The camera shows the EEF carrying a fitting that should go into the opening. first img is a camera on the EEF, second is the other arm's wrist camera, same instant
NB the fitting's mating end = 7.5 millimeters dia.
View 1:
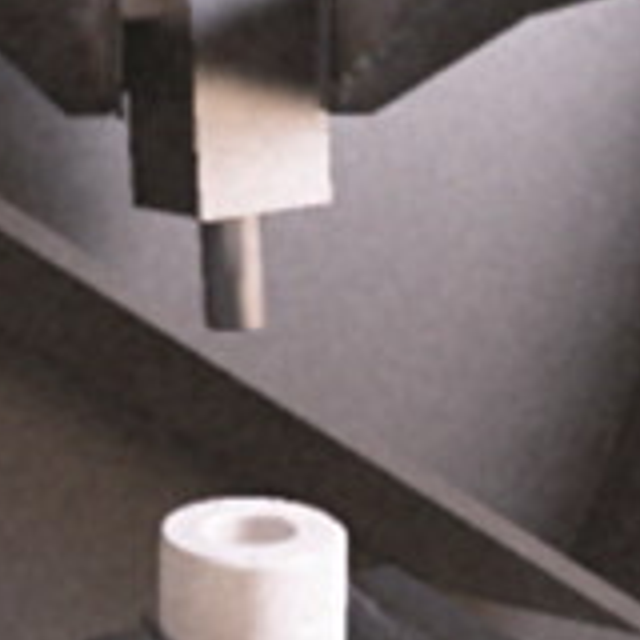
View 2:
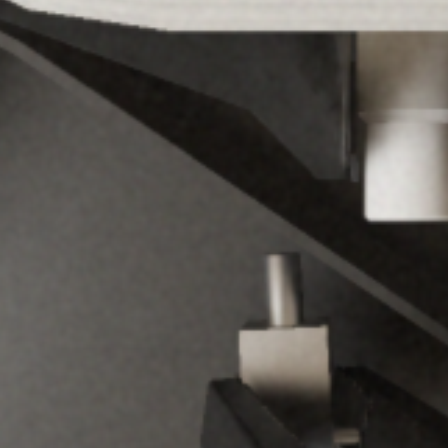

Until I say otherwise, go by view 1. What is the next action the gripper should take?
Tilt the fitting's back end 3 degrees to the right, pivoting on its tip. Move the fitting 1.8 mm to the right and 46.4 mm nearer to the camera. Then push it straight in.
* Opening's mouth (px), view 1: (251, 528)
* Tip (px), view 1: (235, 325)
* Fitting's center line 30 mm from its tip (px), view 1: (222, 65)
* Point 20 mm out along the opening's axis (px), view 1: (254, 299)
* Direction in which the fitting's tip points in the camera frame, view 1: [0.06, 0.99, 0.16]
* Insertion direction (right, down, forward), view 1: [0.00, 0.99, 0.15]
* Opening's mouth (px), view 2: (413, 219)
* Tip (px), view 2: (281, 253)
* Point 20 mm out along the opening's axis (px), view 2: (413, 341)
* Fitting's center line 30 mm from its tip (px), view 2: (290, 401)
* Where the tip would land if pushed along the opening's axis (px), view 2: (281, 216)
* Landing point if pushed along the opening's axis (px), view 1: (235, 388)
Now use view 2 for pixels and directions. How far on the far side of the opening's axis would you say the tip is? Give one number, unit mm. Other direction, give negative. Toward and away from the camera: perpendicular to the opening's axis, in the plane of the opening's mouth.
39.9
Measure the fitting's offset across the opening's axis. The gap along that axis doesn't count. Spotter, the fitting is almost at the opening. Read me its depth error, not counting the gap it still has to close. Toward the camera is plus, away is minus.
-39.9 mm
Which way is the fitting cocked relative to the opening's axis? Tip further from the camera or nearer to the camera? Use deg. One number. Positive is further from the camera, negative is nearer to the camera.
-1
